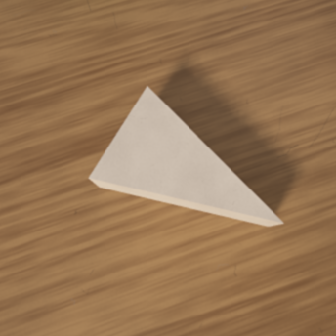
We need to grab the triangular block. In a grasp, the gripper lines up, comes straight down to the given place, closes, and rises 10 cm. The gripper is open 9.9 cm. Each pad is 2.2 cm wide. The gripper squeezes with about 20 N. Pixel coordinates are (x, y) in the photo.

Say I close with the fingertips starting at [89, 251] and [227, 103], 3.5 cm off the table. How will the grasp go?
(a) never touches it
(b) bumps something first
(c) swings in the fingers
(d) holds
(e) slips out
a
